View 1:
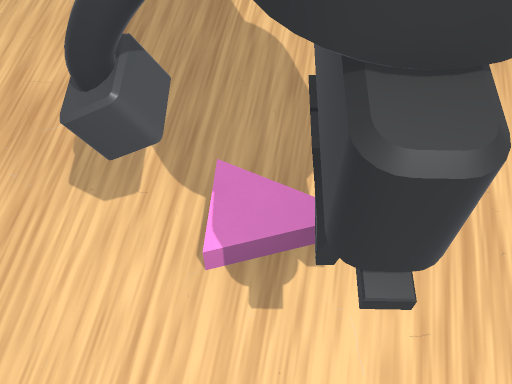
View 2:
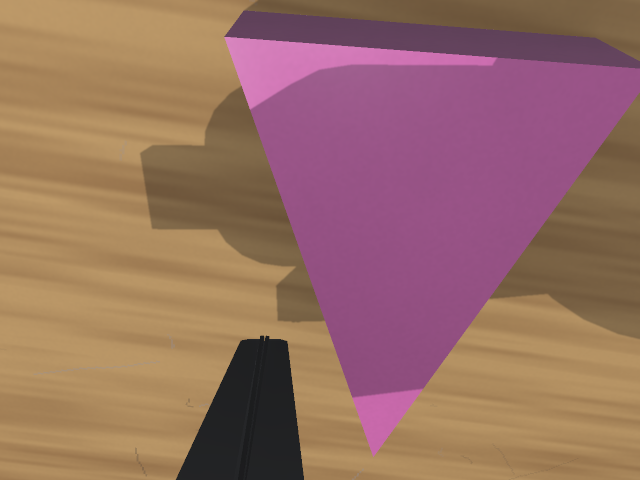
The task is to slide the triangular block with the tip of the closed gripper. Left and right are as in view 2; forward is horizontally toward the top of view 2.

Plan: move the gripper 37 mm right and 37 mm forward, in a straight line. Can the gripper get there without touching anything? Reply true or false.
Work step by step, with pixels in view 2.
Path of the gripper's tip: [265, 353] to [522, 147]
Height above the table: 11 mm to 11 mm
After 9 mm, a finger hits the triangular block at [330, 330].
Answer: false

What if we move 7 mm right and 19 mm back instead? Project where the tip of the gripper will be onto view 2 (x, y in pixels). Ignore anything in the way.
[308, 432]

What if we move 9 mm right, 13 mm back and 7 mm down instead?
[322, 381]
